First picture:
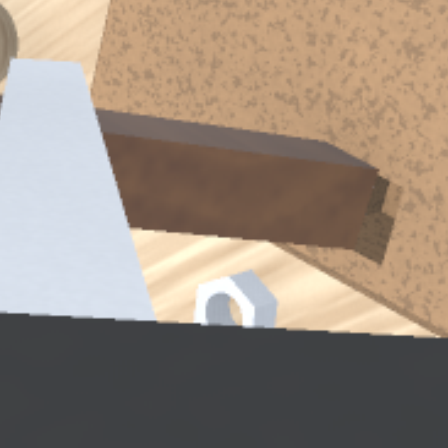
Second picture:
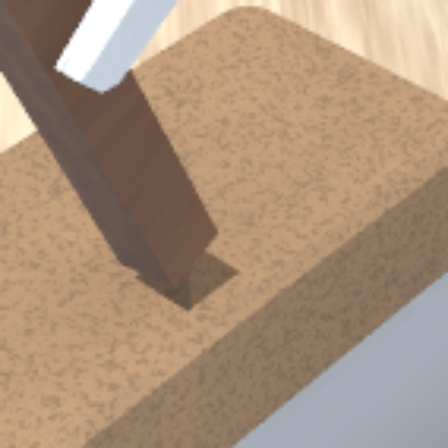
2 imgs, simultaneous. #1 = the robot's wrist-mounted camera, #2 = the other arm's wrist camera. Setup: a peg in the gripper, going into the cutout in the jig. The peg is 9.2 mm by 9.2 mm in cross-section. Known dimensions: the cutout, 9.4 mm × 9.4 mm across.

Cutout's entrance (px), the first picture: [358, 209]
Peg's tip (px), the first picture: [342, 195]
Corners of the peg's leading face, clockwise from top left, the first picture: [330, 147], [378, 172], [355, 244], [308, 216]
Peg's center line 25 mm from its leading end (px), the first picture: [157, 172]
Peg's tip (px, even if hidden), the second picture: [170, 251]
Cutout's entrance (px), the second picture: [186, 274]
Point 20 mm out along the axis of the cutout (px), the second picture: [177, 150]
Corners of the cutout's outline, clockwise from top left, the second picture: [133, 277], [186, 238], [240, 271], [187, 311]
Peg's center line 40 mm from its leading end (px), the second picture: [41, 27]
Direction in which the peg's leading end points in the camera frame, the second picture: [0.29, 0.48, 0.83]
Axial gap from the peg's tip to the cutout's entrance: 3.1 mm
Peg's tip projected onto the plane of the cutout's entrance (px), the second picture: [172, 269]
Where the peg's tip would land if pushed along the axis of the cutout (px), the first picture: [358, 190]

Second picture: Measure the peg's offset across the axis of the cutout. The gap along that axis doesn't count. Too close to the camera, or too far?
Too far.

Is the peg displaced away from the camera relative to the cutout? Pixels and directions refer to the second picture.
Yes

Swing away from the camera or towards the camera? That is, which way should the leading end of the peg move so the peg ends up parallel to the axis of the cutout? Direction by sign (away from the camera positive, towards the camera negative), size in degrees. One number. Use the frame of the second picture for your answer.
-6

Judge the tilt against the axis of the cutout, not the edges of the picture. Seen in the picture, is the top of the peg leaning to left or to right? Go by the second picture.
left

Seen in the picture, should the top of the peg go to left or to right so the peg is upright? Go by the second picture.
right

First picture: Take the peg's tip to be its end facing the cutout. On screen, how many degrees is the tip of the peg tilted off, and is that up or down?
16°, down

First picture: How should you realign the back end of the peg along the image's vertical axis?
Tilt it down
